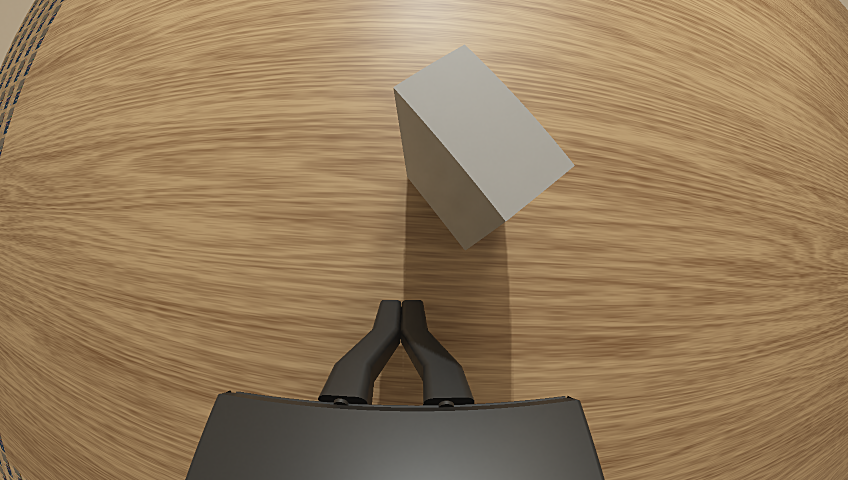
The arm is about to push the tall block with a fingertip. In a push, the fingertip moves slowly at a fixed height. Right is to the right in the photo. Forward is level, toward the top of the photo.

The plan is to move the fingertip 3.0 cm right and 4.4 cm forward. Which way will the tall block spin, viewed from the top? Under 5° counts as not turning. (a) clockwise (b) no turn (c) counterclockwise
c
